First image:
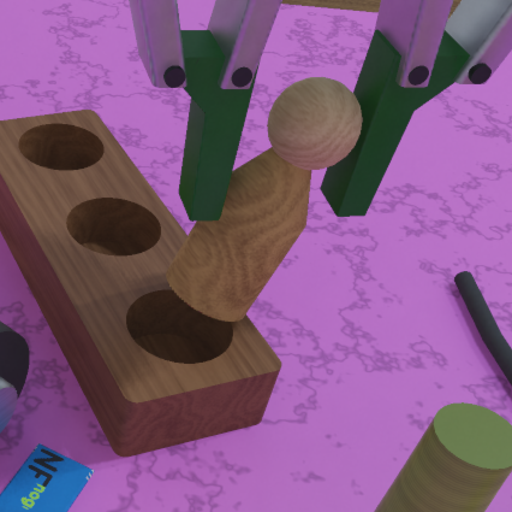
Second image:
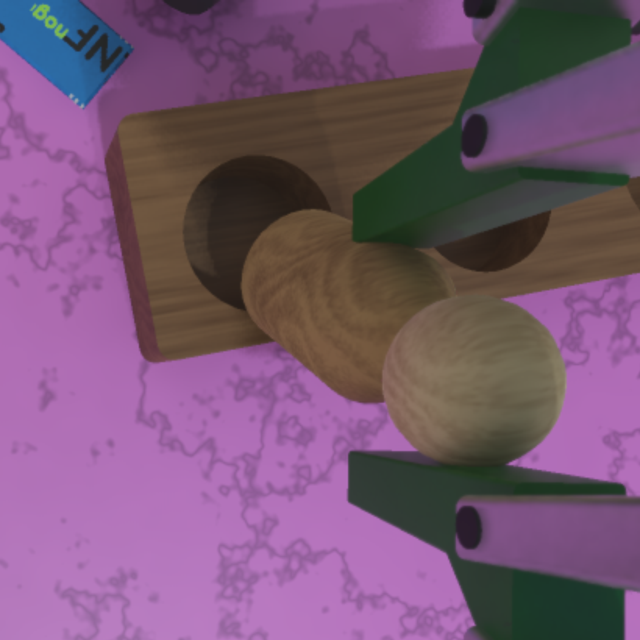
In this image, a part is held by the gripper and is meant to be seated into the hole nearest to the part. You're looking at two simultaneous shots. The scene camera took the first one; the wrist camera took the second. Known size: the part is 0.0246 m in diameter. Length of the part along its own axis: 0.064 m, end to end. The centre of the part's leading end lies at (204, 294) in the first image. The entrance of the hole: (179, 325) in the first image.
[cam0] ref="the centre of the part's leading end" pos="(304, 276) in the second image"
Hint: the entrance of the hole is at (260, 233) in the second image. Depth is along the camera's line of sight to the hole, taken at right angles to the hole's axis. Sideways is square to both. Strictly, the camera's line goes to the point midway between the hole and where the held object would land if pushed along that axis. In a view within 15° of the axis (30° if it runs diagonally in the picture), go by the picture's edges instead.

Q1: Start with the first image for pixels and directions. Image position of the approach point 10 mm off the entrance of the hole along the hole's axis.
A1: (186, 297)
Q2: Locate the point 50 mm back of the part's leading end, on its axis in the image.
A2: (306, 135)
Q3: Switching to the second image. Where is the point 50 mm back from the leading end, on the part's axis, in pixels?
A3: (457, 373)
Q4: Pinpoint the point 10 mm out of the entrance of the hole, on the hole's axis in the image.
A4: (276, 224)
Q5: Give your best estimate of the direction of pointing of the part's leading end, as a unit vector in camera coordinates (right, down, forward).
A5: [-0.26, -0.34, 0.90]
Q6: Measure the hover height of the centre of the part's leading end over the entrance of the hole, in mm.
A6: 4.5 mm
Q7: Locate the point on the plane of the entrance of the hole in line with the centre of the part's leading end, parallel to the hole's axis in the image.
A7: (296, 279)
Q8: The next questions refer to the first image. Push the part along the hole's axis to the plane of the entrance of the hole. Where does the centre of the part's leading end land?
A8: (201, 306)
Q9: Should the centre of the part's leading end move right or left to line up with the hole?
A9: left
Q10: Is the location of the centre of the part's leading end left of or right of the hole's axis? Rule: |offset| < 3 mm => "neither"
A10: right
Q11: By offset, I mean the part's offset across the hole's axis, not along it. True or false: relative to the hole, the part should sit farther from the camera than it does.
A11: False
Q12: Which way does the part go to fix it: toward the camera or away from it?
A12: Toward the camera, 9.8 mm.
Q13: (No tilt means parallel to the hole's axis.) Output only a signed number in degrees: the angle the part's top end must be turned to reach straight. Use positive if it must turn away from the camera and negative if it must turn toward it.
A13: -14
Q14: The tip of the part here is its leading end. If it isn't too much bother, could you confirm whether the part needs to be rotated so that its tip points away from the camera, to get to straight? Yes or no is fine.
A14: Yes
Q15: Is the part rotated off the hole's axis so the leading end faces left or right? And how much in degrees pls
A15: left, 17°
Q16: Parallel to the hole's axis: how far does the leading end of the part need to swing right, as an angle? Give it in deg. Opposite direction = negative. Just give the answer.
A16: 17
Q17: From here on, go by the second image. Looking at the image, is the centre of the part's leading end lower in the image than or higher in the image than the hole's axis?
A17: lower
